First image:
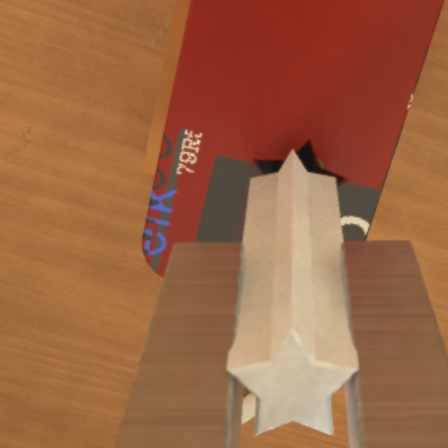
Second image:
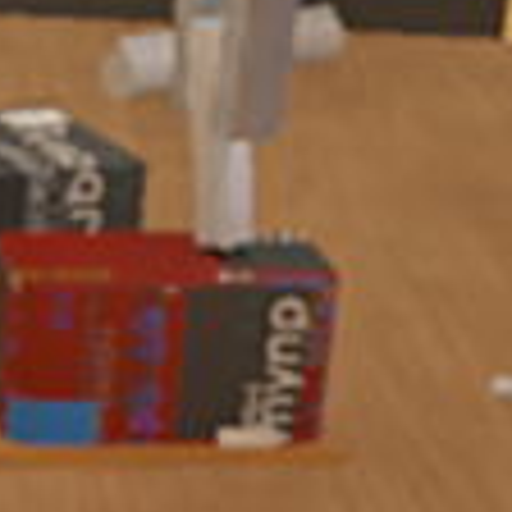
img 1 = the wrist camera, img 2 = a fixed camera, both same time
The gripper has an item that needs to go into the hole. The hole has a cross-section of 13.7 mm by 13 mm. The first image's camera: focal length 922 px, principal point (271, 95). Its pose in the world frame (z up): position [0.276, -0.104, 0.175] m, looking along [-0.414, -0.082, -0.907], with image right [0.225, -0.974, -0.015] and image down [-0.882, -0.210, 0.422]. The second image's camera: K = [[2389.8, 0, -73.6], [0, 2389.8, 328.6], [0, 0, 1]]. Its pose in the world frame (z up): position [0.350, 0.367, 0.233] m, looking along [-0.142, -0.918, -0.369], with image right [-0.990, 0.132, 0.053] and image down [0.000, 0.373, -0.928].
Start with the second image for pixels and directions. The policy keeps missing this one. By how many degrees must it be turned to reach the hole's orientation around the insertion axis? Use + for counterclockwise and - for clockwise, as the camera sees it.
-14°
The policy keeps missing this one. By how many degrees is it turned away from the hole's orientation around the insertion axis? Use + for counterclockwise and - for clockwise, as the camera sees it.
14°
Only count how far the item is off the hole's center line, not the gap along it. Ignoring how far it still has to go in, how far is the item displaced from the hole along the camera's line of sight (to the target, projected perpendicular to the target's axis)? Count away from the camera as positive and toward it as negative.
-1 mm
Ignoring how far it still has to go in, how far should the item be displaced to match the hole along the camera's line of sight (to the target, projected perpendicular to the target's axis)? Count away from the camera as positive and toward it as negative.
+1 mm
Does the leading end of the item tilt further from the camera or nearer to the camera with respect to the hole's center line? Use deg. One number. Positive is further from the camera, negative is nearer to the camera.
5
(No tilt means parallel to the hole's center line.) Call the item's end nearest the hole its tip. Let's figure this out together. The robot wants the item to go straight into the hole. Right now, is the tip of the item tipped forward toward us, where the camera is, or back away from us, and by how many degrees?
Back away from us, 5 degrees.
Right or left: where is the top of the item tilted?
left
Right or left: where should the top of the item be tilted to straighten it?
right
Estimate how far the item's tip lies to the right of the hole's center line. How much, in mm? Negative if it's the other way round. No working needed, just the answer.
0
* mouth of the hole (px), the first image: (297, 183)
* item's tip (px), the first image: (293, 189)
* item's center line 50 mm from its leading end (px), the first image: (292, 386)
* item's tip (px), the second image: (223, 239)
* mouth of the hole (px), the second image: (223, 250)
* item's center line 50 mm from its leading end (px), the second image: (214, 25)
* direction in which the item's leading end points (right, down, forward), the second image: [0.09, 0.90, 0.43]
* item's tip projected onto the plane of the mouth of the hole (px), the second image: (222, 251)
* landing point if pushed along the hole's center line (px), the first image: (293, 180)
